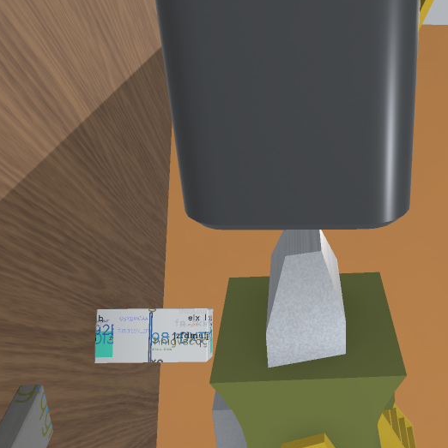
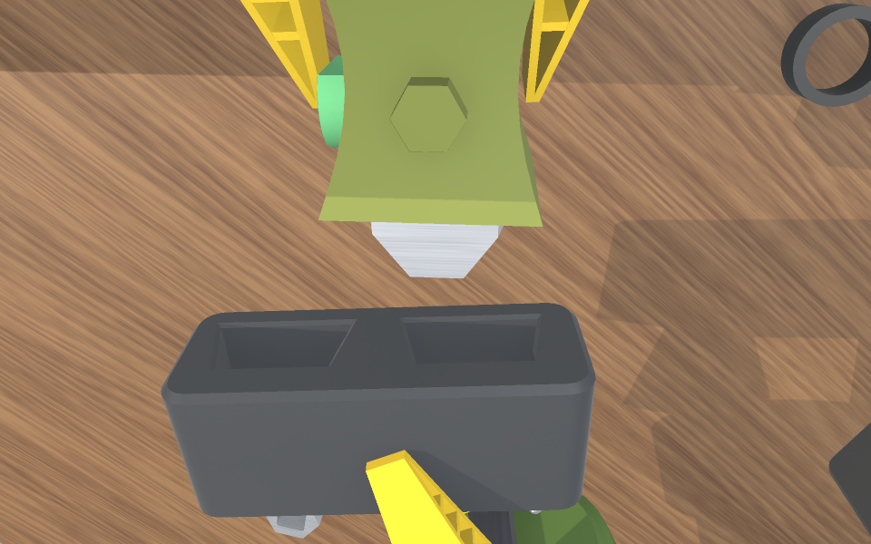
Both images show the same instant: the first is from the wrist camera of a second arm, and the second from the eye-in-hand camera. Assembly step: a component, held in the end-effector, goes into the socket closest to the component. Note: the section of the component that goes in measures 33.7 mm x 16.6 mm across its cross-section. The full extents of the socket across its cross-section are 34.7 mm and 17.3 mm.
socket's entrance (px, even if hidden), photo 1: (295, 166)
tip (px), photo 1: (303, 238)
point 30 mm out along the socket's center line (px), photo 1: (300, 295)
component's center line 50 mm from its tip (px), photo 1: (309, 412)
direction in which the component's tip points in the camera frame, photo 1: [-0.03, -0.91, -0.42]
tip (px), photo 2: (437, 269)
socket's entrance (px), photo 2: (472, 337)
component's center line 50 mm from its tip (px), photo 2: (436, 43)
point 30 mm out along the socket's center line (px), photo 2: (470, 229)
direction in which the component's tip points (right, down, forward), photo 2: [0.01, 0.86, 0.51]
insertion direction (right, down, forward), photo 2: [0.04, 0.86, 0.51]
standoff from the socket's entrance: 20 mm
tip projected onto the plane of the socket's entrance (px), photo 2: (440, 339)
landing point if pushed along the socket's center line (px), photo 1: (299, 152)
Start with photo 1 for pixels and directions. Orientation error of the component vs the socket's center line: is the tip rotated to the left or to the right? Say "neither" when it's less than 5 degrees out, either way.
neither
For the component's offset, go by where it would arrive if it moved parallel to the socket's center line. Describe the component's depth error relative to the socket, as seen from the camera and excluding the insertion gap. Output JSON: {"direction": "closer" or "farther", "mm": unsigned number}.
{"direction": "farther", "mm": 8}
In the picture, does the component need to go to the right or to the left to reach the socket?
It needs to go to the left.
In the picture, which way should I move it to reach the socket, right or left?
left
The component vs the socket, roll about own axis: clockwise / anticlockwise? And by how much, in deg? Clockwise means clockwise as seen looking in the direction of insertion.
clockwise, 4 degrees
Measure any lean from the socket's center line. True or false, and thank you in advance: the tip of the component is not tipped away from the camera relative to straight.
False
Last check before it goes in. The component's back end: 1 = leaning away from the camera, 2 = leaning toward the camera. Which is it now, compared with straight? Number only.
2
